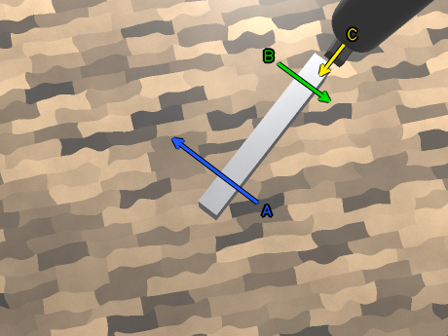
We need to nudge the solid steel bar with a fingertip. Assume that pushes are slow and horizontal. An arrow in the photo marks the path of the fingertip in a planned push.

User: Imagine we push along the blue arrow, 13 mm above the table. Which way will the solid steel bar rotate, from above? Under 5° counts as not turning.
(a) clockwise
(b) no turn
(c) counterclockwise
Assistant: a
